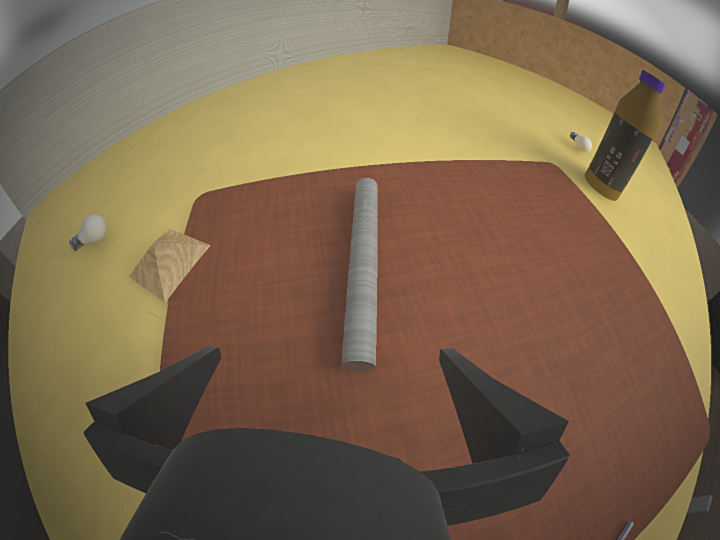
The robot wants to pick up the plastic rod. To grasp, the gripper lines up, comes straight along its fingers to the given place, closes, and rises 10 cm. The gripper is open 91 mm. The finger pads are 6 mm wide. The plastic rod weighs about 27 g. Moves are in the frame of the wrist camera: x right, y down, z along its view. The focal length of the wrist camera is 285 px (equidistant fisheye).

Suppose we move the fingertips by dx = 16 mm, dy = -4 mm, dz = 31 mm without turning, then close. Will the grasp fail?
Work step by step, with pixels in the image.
Open fingertips: (275, 330) and (453, 328)
Their height above the table: 11 mm
Way in: clear.
The fingers overlap it by 11 mm from their tips.
Width at the pads: 15 mm
Once gripped, the pads press on it about 15° from head-on.
Weight: about 27 g
Center of mass: (363, 255)
The pads can hold that.
Answer: No.

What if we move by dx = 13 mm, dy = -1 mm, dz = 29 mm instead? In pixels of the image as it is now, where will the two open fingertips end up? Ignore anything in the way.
(268, 337) and (448, 335)
